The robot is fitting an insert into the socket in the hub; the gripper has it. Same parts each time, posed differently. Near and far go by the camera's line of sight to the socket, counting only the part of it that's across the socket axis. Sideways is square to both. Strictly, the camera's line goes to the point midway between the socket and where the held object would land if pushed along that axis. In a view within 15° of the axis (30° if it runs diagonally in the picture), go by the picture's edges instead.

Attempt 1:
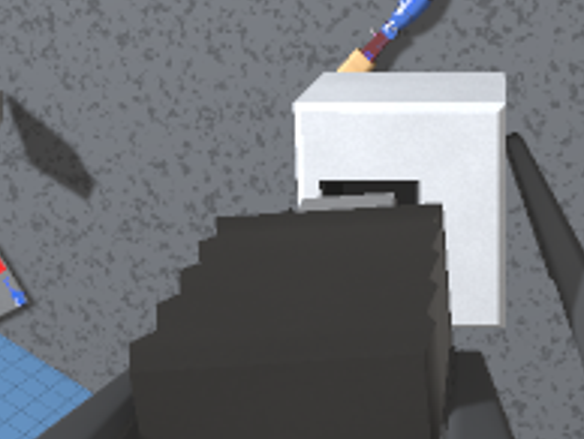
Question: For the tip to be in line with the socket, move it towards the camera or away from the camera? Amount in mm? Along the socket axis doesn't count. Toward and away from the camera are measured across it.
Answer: Away, 6.3 mm
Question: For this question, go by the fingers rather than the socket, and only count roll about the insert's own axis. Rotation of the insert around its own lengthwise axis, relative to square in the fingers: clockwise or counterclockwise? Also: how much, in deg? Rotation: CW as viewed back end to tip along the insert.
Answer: Counterclockwise, 3 degrees
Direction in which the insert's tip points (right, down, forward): [-0.03, -0.27, 0.96]

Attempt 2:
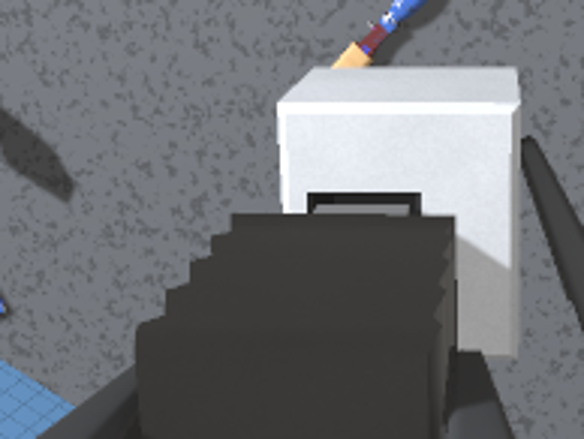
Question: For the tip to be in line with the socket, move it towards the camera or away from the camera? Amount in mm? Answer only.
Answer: 0.0 mm
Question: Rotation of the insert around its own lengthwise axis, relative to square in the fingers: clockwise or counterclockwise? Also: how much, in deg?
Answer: 0 degrees
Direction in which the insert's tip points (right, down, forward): [0.01, -0.24, 0.97]

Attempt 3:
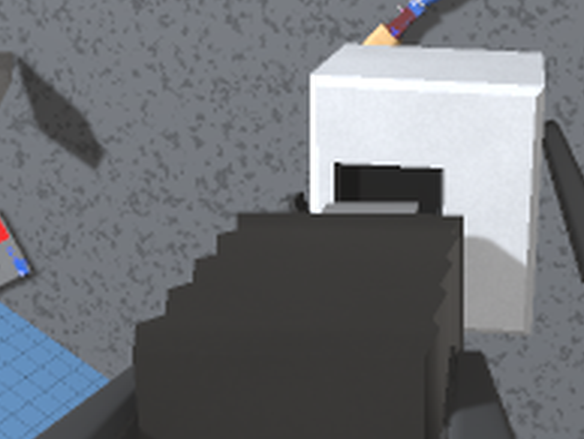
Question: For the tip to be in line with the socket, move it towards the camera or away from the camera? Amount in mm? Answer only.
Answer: Towards, 3.1 mm
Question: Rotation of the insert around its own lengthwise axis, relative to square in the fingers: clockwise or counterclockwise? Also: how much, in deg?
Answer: 0 degrees
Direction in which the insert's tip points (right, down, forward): [0.04, -0.24, 0.97]
